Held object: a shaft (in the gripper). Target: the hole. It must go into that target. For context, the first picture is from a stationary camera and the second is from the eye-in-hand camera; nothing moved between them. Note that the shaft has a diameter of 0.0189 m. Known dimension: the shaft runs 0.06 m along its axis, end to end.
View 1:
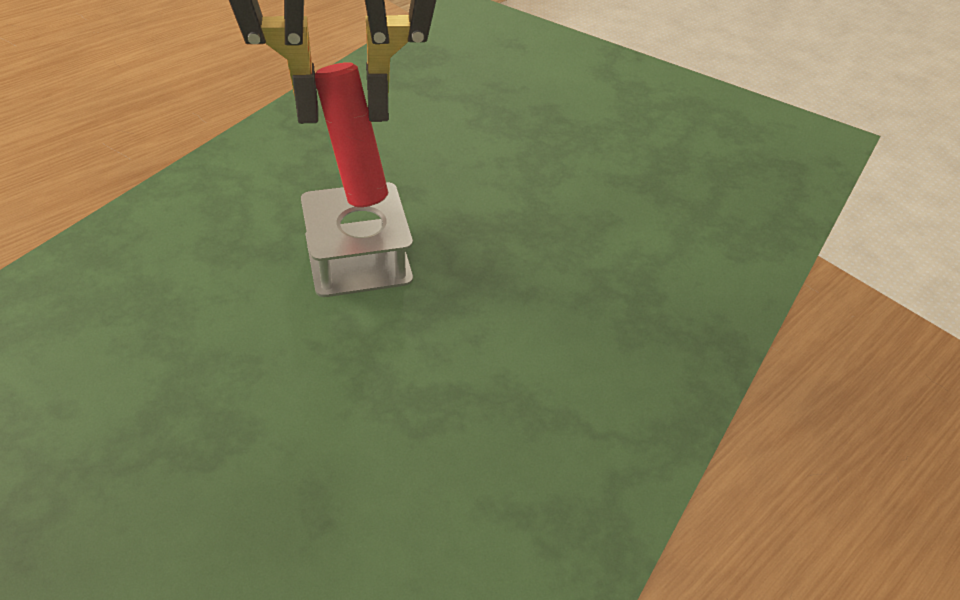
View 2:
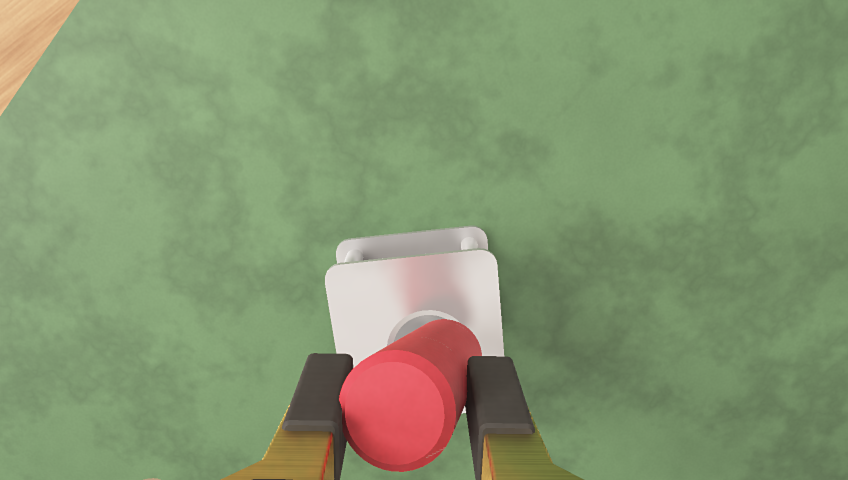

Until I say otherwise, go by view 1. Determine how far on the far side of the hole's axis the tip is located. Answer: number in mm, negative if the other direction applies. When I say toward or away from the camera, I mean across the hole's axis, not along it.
3.0
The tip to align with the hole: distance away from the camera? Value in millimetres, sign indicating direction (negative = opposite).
-3.0
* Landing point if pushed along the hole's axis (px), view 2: (443, 338)
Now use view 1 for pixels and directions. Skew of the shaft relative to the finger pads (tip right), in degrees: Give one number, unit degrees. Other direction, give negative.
11
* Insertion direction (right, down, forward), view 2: [-0.01, -0.28, 0.96]
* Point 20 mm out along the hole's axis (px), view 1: (359, 186)
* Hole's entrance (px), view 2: (428, 348)
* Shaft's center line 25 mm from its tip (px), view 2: (429, 373)
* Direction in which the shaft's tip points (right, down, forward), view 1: [0.17, 0.87, 0.46]
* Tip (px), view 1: (369, 200)
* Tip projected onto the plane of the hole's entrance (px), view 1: (369, 216)
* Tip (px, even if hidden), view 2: (445, 356)
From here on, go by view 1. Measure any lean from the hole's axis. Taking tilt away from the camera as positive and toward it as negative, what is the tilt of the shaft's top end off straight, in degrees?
+19°
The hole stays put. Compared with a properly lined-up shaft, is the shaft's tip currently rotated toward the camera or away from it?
The tip is rotated 19° toward the camera.
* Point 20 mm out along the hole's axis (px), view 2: (430, 387)
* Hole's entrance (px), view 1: (361, 221)
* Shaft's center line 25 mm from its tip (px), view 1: (355, 147)
